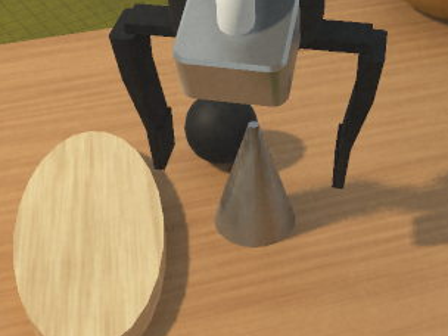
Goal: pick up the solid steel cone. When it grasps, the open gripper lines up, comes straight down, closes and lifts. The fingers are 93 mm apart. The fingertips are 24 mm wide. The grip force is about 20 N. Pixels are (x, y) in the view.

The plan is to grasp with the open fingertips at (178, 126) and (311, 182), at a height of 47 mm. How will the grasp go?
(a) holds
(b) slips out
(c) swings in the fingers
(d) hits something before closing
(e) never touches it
a
